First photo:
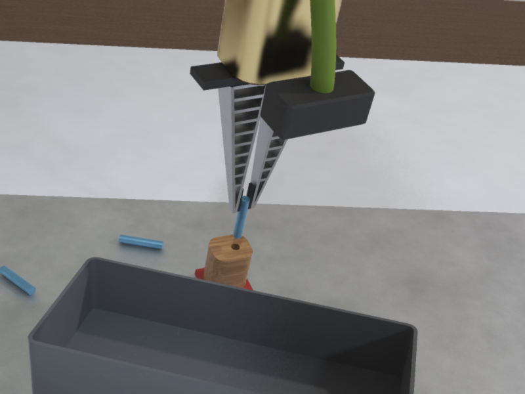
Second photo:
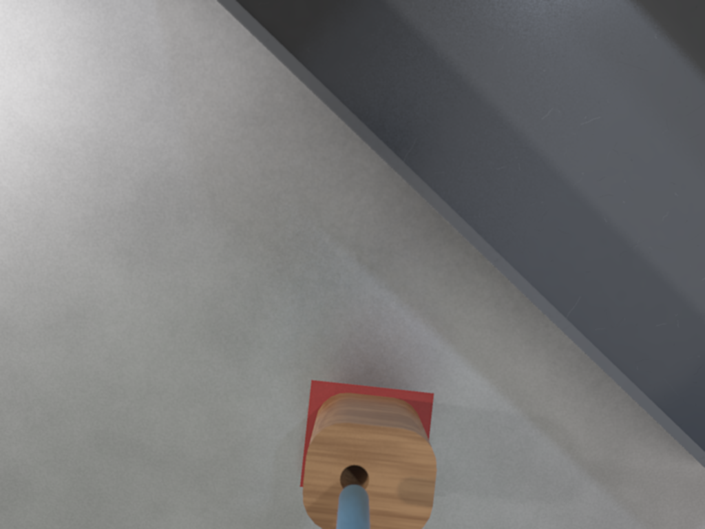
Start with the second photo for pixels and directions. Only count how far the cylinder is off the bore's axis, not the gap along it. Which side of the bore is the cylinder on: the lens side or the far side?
the far side
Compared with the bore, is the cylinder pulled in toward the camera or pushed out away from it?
Pushed out
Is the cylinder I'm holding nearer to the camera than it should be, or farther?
It's farther than it should be.
